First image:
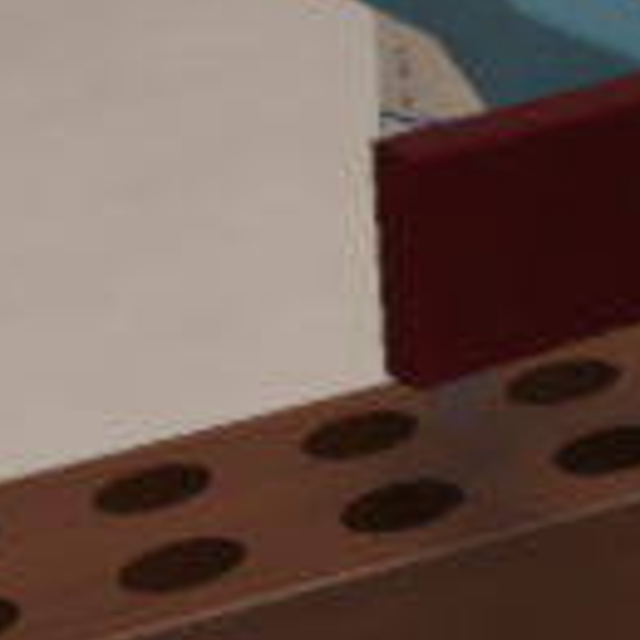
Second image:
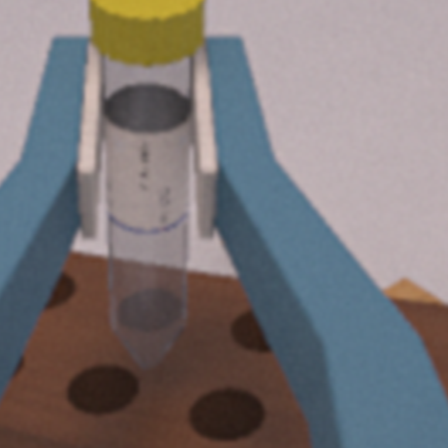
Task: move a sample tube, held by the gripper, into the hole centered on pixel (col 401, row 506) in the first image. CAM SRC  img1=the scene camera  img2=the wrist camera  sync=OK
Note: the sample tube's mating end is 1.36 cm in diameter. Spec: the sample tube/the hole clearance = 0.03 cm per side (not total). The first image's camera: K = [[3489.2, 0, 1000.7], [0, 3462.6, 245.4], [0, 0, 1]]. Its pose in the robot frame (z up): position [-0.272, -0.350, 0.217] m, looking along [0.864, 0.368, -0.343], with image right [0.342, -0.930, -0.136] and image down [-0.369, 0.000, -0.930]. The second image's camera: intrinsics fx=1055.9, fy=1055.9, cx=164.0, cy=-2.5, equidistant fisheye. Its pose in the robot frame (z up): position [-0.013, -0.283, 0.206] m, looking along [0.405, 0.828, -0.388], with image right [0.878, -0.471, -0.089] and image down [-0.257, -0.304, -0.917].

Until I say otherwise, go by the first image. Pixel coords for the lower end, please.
(458, 429)
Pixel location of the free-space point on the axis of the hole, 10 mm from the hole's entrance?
(384, 426)
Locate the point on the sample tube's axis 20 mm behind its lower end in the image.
(449, 267)
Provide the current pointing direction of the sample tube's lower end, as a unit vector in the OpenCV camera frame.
[-0.01, 0.93, 0.36]
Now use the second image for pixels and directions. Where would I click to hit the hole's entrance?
(102, 389)
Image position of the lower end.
(148, 362)
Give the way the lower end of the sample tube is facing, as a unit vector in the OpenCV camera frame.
[-0.01, 0.87, 0.49]
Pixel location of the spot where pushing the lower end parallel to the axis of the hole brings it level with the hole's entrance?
(151, 385)
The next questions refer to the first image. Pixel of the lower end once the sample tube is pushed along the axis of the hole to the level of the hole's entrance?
(468, 475)
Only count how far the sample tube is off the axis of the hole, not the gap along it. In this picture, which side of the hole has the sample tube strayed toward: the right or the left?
It has strayed toward the right.
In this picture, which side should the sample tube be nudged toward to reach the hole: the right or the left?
It should be nudged toward the left.
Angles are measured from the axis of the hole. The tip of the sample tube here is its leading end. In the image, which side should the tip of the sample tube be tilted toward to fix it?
Right
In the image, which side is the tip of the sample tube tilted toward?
Left
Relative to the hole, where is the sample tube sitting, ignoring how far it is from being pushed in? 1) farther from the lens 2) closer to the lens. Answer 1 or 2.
1
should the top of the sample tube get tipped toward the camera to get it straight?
no
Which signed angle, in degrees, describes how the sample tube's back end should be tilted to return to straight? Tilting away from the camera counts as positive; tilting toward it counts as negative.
+3°
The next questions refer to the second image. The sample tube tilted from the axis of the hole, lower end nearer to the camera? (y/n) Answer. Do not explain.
no
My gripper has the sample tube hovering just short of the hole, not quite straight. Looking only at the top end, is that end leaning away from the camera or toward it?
Toward the camera.
